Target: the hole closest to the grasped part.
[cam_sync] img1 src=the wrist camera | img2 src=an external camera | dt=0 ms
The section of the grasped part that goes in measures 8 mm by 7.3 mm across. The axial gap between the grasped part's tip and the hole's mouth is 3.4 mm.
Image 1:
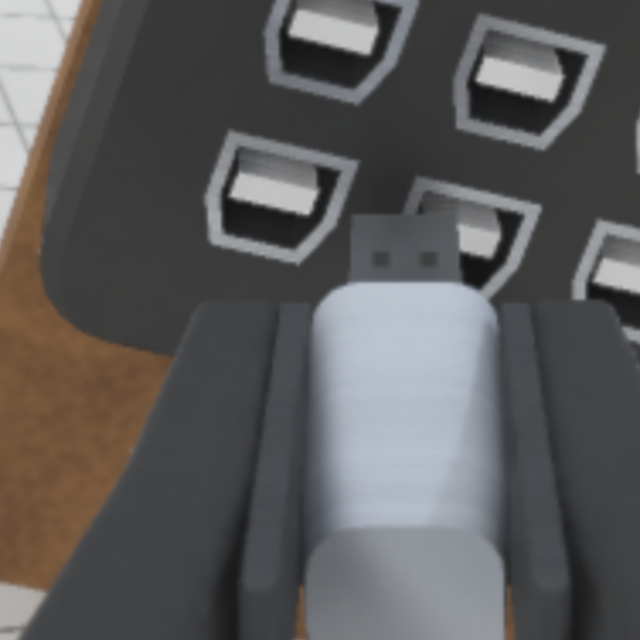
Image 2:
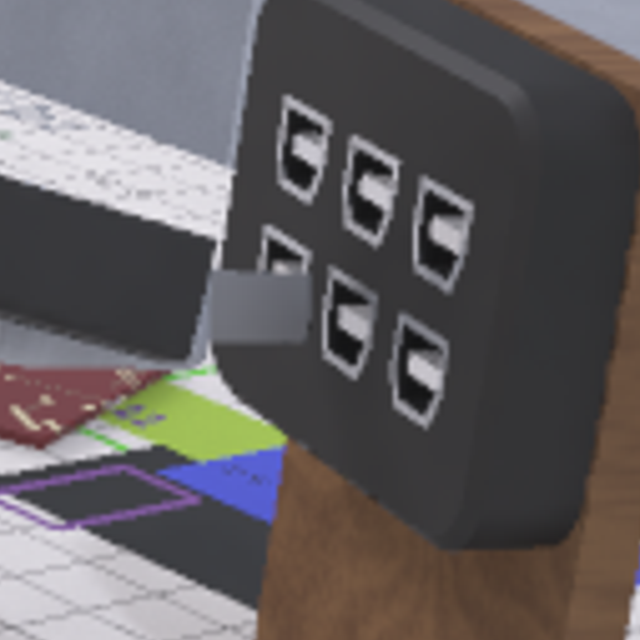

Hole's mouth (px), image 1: (459, 243)
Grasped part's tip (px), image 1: (405, 255)
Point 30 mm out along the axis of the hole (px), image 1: (520, 535)
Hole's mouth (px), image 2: (347, 324)
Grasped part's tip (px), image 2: (297, 308)
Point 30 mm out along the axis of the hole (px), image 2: (86, 325)
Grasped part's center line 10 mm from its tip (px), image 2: (208, 306)
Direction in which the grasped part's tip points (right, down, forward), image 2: [0.92, 0.04, 0.39]
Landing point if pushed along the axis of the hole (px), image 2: (325, 308)
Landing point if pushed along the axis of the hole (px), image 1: (400, 228)
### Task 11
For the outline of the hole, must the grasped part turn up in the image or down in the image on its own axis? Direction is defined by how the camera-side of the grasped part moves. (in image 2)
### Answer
Down
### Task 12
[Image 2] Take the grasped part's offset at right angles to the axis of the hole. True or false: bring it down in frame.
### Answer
True
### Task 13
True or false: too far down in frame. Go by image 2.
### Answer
False
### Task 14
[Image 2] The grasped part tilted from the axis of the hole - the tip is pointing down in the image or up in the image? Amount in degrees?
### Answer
Down, 1°
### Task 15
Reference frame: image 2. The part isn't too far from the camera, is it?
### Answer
Yes, it is.
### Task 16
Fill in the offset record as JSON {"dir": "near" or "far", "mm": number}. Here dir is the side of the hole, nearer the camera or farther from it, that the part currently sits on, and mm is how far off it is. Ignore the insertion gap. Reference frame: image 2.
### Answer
{"dir": "far", "mm": 4.6}
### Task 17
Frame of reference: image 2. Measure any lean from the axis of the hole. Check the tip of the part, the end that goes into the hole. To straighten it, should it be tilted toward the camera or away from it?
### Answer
Away from it
